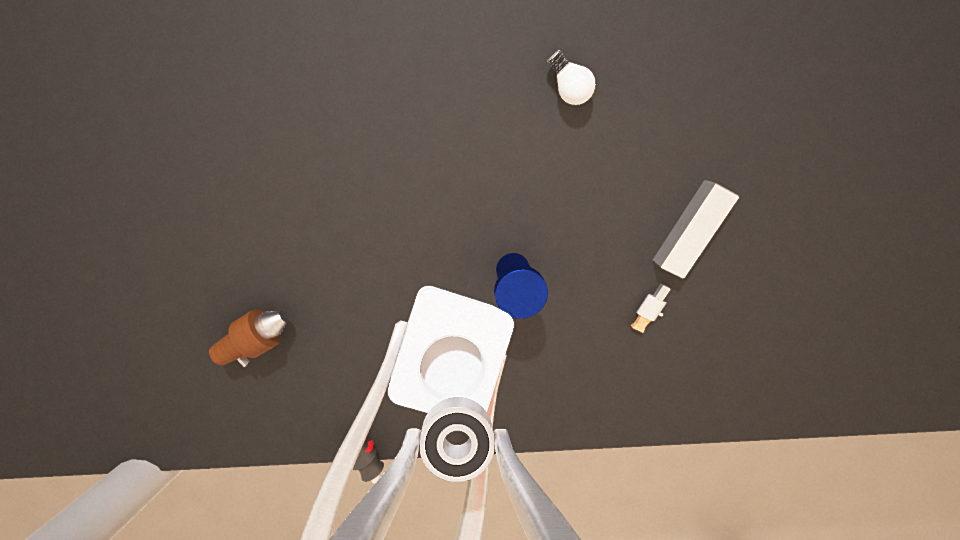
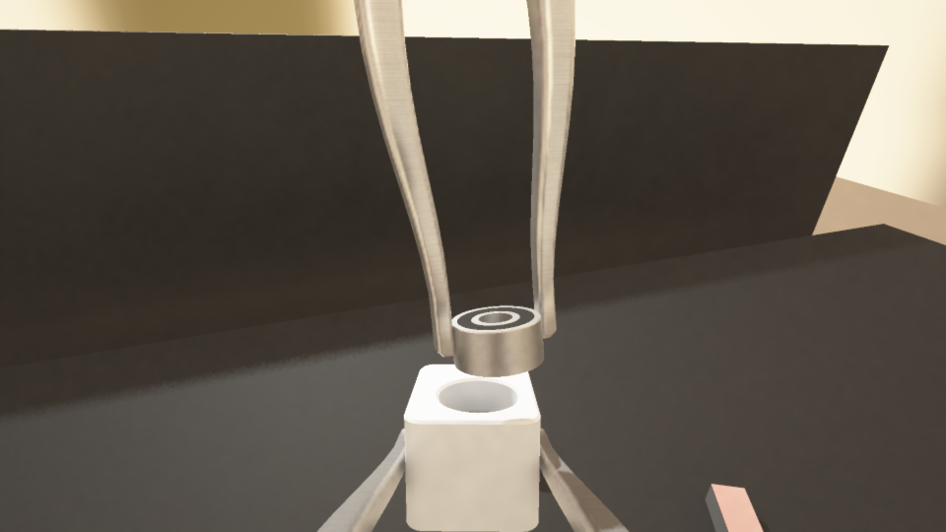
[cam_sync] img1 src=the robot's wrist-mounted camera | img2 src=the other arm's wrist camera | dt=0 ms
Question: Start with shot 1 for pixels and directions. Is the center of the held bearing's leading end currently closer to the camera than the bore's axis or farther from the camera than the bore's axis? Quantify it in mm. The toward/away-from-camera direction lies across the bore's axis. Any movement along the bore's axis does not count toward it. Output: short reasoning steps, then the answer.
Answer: Shot 1: leading end at (457, 431), bore at (453, 369)
Shot 2: leading end at (498, 358), bore at (478, 393)
Let g be the gap along the axis, d the offset away from shot 1's camera, and s the offset to the right in shot 1
s ≈ -5.2 mm
In shot 1 it looks 22.6 mm out along the axis: 0.23 g + 0.97 d + 0.06 s = 22.6
In shot 2 it looks 10.1 mm out along the axis: 0.92 g - 0.33 d + 0.22 s = 10.1
Solving: g = 19.1 mm, d = 19.1 mm
Answer: Farther, 19.1 mm

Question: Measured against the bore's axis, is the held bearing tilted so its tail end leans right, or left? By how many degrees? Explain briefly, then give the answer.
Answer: Leading end at (457, 431)
10 mm back along its center line: (457, 441)
If it were straight, that would be at (459, 441)
The difference has a component of 2.5 px left
At about 2.81 px/mm, that's 2.5 / 2.81 = 0.9 mm
Its tail end leans asin(0.9 / 10) = 5° that way, so its leading end points right
Answer: Left, 5 degrees
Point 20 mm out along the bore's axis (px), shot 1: (457, 380)
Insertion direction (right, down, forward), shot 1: [-0.13, -0.01, 0.99]
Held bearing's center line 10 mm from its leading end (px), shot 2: (496, 326)
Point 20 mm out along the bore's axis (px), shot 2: (478, 337)
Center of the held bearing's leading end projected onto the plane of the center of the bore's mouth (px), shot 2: (498, 418)
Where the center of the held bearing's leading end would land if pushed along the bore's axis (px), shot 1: (453, 416)
